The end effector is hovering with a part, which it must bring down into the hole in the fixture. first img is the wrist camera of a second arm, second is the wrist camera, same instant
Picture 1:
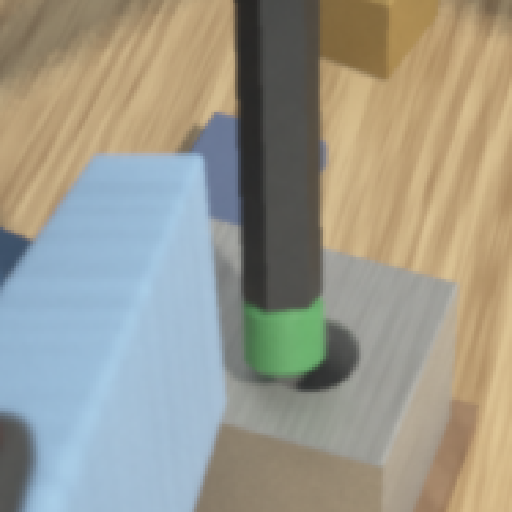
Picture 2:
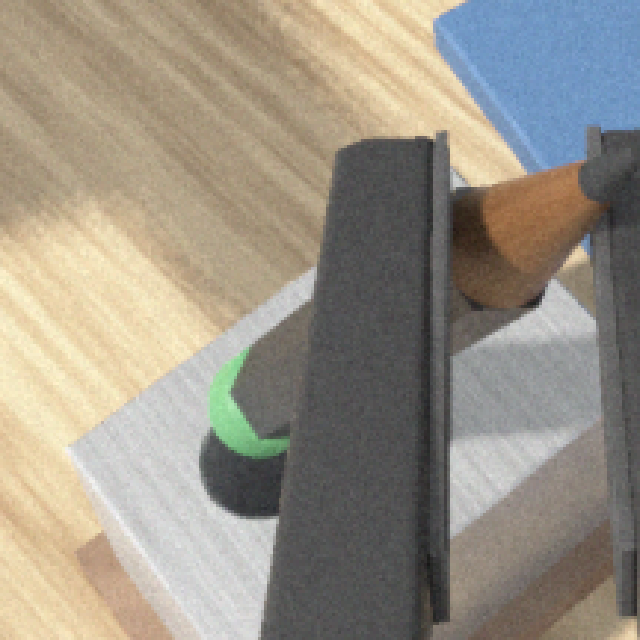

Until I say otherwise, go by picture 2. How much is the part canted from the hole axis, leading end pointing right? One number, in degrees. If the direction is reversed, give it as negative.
-17

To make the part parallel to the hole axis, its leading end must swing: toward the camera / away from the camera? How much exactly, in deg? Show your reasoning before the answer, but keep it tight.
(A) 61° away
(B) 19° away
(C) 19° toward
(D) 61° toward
Leading end at (256, 405)
50 mm back along its center line: (422, 296)
If it were straight, that would be at (184, 146)
The difference has a component of 183.4 px toward the camera
At about 11.27 px/mm, that's 183.4 / 11.27 = 16.3 mm
Its top leans asin(16.3 / 50) = 19° that way, so its leading end points away from the camera
Answer: C

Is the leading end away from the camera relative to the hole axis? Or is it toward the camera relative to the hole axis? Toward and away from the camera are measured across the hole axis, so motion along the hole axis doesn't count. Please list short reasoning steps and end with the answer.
Picture 2: leading end at (256, 405), hole at (263, 457)
Picture 1: leading end at (284, 362), hole at (311, 353)
Let g be the gap along the axis, d the offset away from picture 2's camera, and s the offset to the right in picture 2
s ≈ 0.7 mm
In picture 2 it looks 4.8 mm out along the axis: 0.39 g + 0.92 d = 4.8
In picture 1 it looks -1.0 mm out along the axis: 0.62 g - 0.58 d + 0.53 s = -1.0
Solving: g = 1.9 mm, d = 4.4 mm
Answer: away
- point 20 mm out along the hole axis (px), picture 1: (309, 250)
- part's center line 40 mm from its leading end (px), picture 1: (278, 60)
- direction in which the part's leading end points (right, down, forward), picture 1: [-0.03, 0.94, 0.33]
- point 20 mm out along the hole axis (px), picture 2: (238, 370)
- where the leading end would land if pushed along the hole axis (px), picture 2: (258, 413)
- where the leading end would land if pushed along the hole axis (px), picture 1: (284, 371)
